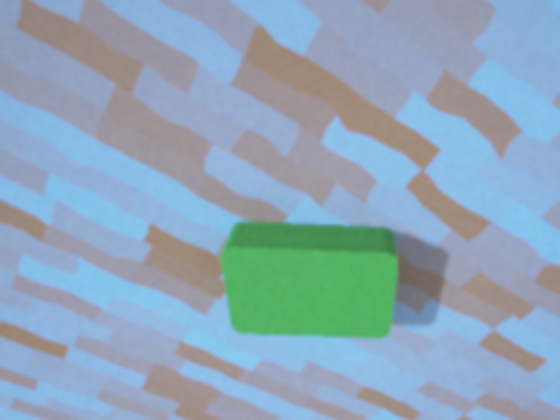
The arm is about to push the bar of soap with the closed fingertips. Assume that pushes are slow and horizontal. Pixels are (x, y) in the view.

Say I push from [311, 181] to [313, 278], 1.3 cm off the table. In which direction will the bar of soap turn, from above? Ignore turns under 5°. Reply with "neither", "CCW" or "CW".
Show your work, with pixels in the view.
In the view, it goes mostly down.
The center of mass is at [312, 281].
The push's line passes through the center of mass.
Pushing down, through the center of mass, slides it with almost no turn.
Answer: neither
